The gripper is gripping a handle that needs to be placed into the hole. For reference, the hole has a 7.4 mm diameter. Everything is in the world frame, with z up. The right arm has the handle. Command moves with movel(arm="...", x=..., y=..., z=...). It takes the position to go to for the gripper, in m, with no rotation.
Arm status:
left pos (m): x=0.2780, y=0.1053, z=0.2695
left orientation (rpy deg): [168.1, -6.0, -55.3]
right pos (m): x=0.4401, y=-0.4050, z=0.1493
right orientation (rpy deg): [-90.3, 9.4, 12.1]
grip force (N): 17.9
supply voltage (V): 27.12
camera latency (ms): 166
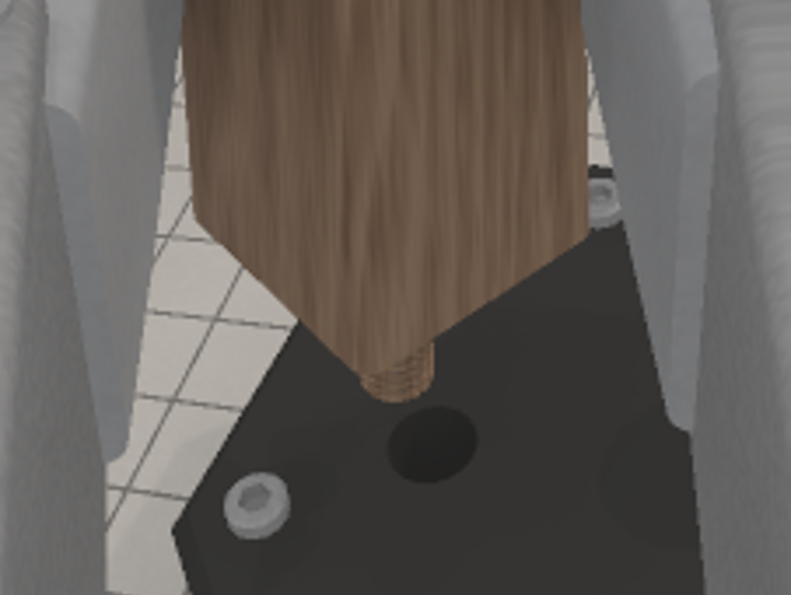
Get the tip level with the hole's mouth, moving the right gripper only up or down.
movel(arm="right", x=0.4401, y=-0.4050, z=0.1407)

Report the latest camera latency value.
166 ms
